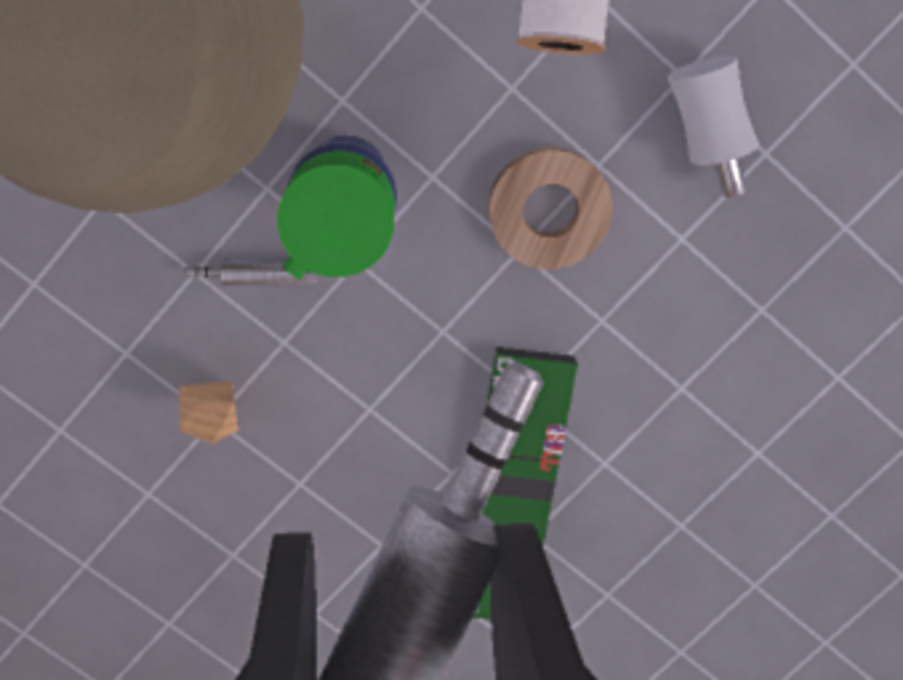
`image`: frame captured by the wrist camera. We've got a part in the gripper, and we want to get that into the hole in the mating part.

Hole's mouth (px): (560, 45)
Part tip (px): (526, 368)
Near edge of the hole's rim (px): (560, 41)
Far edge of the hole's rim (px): (560, 49)
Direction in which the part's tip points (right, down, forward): [0.43, -0.90, 0.00]
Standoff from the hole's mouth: 2.82 cm
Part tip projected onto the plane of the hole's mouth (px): (563, 43)
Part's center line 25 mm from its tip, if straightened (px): (494, 656)
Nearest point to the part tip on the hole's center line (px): (524, 365)

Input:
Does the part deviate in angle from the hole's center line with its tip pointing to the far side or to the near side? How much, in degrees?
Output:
Far side, 3°

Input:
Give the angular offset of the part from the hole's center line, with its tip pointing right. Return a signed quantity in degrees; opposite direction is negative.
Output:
19

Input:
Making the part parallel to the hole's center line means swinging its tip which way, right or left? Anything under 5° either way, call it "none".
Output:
Left
